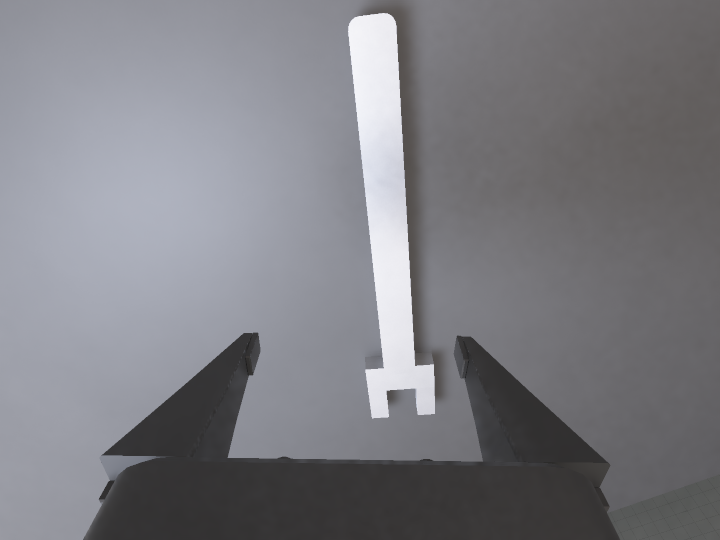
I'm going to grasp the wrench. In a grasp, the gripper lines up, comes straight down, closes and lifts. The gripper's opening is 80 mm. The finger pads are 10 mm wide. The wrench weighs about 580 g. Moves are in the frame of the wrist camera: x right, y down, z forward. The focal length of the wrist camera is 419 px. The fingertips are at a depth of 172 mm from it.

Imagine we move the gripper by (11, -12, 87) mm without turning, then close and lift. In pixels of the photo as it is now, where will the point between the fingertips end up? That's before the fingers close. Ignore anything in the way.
(376, 299)

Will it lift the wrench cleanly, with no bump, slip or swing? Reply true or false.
true
